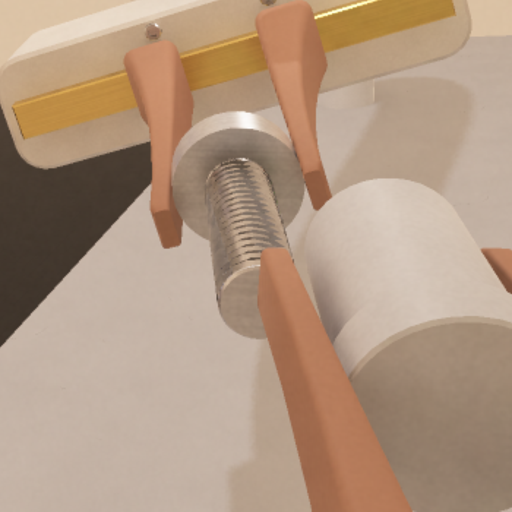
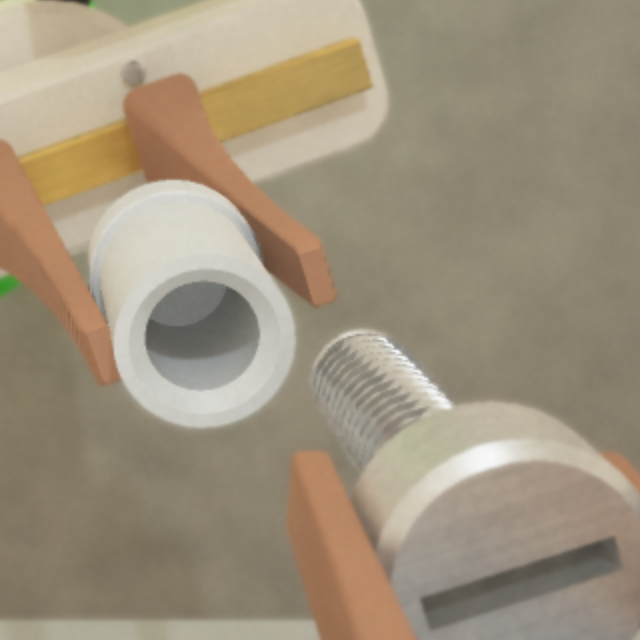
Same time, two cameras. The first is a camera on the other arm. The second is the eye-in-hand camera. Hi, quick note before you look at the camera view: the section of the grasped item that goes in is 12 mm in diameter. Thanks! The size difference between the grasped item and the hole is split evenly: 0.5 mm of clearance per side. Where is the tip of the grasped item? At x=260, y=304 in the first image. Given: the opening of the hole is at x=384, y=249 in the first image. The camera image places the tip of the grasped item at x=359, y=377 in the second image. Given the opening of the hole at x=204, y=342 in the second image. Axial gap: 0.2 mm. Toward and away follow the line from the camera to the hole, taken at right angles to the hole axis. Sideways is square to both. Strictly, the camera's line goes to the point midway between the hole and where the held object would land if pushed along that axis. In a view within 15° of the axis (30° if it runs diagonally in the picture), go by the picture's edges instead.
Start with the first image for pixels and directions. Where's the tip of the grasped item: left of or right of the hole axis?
Left
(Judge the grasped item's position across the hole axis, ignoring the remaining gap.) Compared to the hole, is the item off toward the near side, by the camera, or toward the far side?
Toward the far side, 4.1 mm.
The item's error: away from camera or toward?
Away from the camera.
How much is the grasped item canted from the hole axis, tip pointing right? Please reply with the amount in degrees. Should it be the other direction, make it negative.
1
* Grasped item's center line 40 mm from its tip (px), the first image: x=236, y=178
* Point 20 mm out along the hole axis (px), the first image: x=355, y=183
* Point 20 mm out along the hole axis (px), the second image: x=233, y=411
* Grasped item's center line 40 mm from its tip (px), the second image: x=496, y=551
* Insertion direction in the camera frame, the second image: [-0.01, -0.20, 0.98]
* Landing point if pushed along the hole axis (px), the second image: x=358, y=376
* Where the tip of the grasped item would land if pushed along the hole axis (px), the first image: x=260, y=305
